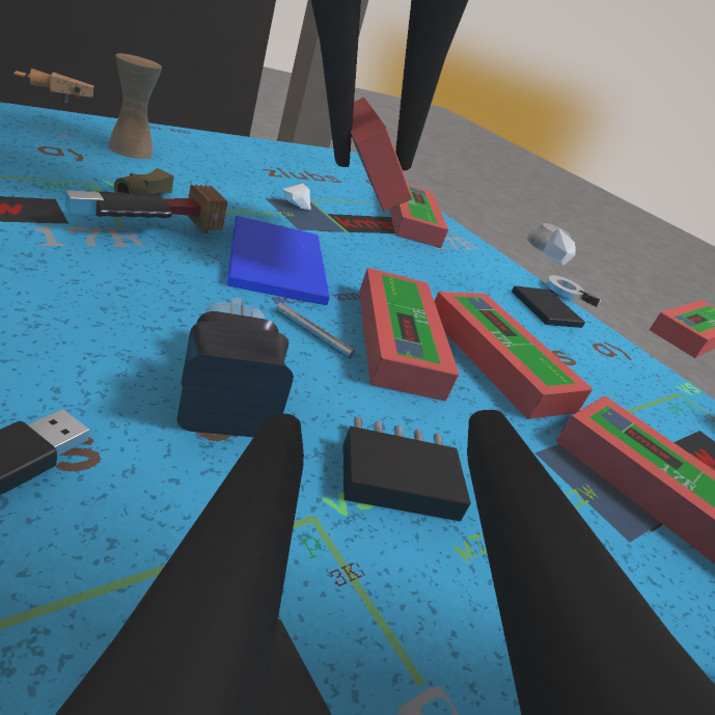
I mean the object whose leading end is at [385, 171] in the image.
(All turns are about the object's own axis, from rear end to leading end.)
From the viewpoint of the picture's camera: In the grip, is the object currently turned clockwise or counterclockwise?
counterclockwise
